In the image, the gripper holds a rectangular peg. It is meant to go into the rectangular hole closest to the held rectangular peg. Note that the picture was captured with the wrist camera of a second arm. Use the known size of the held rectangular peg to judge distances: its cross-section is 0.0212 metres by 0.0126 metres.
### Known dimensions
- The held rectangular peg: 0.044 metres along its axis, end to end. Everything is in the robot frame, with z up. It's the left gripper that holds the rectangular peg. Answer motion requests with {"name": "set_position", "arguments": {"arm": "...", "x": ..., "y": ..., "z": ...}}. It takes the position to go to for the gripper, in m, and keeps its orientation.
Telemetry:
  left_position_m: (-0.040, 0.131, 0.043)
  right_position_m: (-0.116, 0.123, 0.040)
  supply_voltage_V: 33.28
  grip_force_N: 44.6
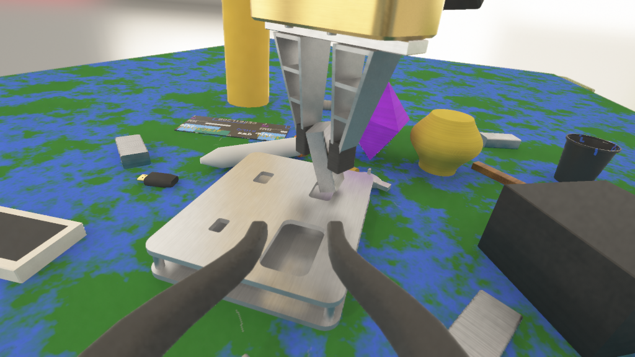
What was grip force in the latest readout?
44.6 N
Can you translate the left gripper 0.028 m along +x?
{"name": "set_position", "arguments": {"arm": "left", "x": -0.012, "y": 0.131, "z": 0.043}}
